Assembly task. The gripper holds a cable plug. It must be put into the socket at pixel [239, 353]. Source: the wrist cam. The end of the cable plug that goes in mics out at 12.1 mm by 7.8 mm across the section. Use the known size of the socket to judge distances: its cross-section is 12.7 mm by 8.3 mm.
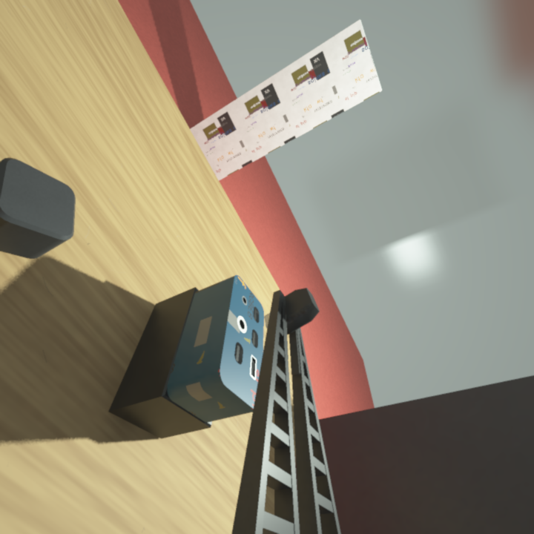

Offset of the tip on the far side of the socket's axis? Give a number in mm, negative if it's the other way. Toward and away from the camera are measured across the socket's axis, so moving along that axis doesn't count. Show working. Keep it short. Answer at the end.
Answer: Tip at (268, 325), socket at (239, 353)
Gap along the axis ≈ 22.7 mm
Pushed straight in, it lands at (233, 337)
Its miss has a component of 1.0 px closer to the camera
Scale that way ≈ 0.87 px/mm
Offset = 1.0 / 0.87 = 1.1 mm
Answer: -1.1
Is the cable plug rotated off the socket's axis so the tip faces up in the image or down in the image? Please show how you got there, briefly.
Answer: Tip at (268, 325)
20 mm back along its center line: (299, 307)
If it were straight, that would be at (302, 314)
The difference has a component of 7.5 px up in the image
At about 1.93 px/mm, that's 7.5 / 1.93 = 3.9 mm
Its tail end leans asin(3.9 / 20) = 11° that way, so its tip points down in the image
Answer: Down
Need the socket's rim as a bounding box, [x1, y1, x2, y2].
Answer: [234, 342, 243, 364]
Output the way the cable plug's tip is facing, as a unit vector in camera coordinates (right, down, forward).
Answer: [-0.82, 0.53, 0.22]
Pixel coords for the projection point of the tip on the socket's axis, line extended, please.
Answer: (274, 341)
